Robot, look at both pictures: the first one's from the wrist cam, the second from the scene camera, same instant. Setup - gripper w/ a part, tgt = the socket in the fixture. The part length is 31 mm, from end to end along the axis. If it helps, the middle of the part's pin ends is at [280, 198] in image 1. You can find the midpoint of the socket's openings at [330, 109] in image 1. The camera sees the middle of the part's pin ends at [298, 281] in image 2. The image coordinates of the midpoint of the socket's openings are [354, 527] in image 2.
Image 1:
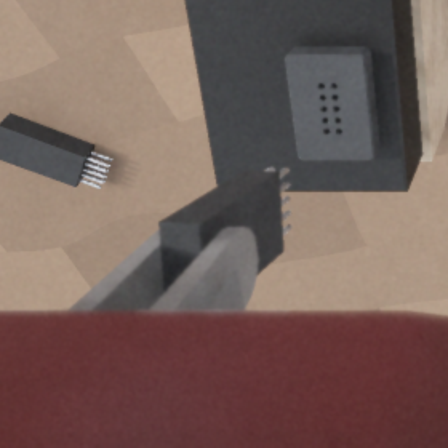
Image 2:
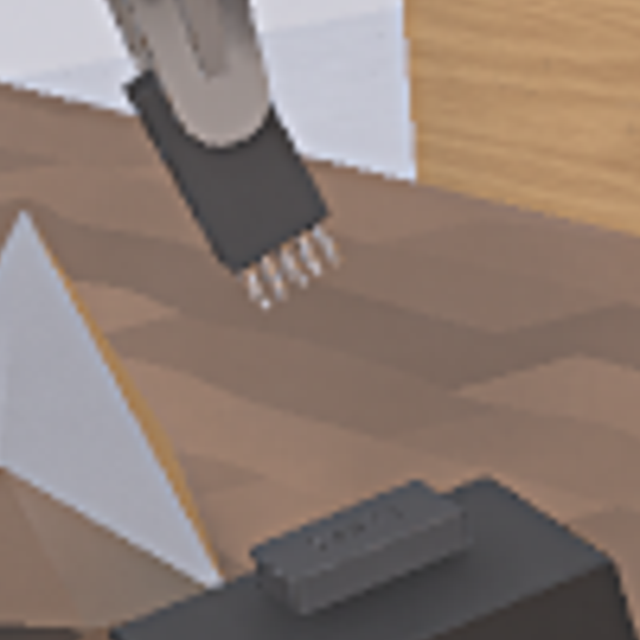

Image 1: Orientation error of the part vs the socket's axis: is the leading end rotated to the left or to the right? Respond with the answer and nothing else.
right
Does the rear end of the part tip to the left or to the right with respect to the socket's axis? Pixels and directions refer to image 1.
left
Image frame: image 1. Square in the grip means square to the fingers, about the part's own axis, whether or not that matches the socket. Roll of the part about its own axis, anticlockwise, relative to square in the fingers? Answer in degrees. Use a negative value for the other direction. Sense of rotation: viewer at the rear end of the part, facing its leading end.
0
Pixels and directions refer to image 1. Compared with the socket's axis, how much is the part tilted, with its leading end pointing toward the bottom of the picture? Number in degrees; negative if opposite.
11
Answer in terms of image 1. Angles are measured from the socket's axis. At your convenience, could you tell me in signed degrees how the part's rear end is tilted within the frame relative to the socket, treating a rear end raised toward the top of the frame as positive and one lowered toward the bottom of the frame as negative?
+11°
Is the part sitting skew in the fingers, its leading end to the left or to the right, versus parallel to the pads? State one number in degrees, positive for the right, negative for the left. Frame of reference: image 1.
4
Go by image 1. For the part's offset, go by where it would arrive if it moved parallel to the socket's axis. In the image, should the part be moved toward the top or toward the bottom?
Top
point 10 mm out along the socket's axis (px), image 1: [315, 129]
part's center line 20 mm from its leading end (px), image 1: [222, 241]
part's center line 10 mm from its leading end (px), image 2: [260, 212]
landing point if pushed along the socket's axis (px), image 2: [376, 518]
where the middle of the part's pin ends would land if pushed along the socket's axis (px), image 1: [332, 122]
